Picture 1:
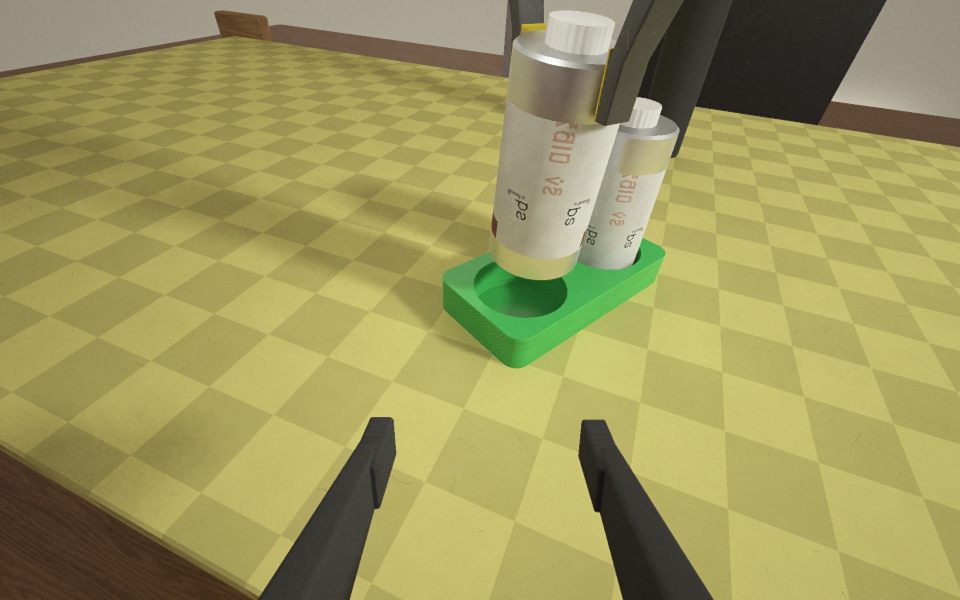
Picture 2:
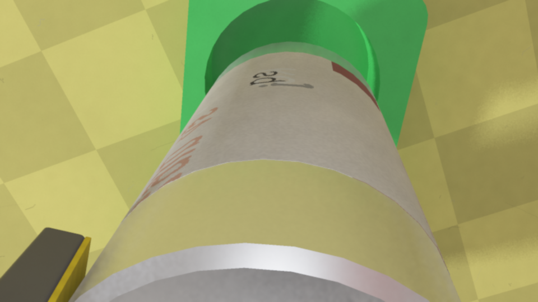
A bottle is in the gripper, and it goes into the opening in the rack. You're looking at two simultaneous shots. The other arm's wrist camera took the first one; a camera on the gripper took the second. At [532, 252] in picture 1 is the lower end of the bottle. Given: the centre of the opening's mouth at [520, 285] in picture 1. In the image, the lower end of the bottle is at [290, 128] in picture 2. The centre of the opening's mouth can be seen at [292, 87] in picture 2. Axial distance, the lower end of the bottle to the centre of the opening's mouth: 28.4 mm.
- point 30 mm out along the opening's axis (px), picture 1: [524, 253]
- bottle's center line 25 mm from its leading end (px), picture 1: [538, 224]
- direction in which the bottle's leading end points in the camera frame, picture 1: [-0.08, 0.71, 0.70]
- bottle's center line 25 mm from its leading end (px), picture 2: [288, 153]
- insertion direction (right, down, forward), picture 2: [0.00, -0.40, 0.92]
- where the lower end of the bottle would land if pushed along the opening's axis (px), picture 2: [288, 104]
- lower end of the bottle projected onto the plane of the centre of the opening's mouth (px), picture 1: [527, 282]

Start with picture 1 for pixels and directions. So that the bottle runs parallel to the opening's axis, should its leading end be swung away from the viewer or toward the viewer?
toward

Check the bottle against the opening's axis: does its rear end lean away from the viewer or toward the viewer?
toward

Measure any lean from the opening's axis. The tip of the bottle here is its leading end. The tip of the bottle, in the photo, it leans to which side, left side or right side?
left

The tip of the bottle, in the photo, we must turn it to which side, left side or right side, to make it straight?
right

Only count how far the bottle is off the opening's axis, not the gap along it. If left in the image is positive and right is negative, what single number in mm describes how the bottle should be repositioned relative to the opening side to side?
+5.5 mm

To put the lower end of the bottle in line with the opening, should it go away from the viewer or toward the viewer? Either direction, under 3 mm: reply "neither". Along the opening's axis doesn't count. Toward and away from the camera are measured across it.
toward

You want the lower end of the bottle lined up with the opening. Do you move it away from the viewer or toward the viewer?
toward

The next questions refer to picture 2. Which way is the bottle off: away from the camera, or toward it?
away

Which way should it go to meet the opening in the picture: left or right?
Right

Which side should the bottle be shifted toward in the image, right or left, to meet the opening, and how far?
Right, 2.6 mm
